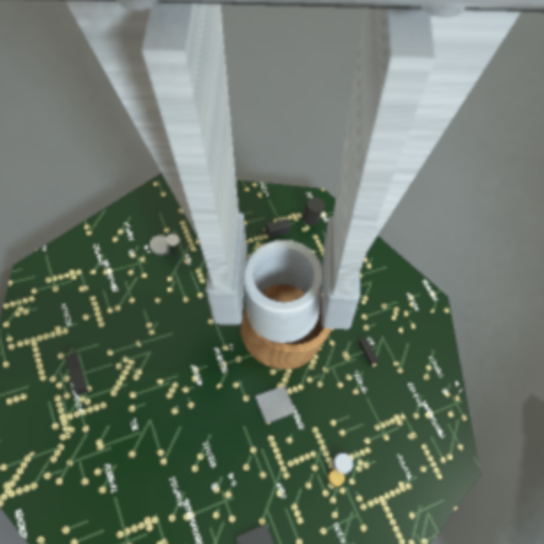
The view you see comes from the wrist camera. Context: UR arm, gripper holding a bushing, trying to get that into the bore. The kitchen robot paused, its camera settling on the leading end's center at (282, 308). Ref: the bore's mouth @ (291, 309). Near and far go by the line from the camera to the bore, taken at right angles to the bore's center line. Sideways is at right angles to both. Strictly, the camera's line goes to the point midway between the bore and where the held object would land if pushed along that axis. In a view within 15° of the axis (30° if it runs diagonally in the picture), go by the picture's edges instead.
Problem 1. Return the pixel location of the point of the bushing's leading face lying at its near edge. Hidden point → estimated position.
(269, 339)
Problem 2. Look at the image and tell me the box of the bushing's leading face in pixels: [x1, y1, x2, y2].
[246, 276, 318, 342]
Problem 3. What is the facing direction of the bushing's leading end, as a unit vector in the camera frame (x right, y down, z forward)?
[0.01, 0.46, 0.89]
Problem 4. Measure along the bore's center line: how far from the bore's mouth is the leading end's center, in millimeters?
2.1 mm
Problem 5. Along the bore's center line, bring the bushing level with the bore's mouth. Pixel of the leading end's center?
(281, 311)
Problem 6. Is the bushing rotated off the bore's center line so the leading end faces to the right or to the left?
right
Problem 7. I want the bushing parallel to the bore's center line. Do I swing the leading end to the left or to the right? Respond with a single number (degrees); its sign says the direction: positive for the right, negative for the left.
-9
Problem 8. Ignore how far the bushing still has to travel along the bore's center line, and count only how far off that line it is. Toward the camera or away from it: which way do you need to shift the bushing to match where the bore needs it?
Away
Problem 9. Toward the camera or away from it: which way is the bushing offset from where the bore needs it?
Toward
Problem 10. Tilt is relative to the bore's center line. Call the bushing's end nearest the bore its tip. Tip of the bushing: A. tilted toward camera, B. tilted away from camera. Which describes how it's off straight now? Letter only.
B
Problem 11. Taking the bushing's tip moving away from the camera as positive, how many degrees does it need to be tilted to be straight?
-6°
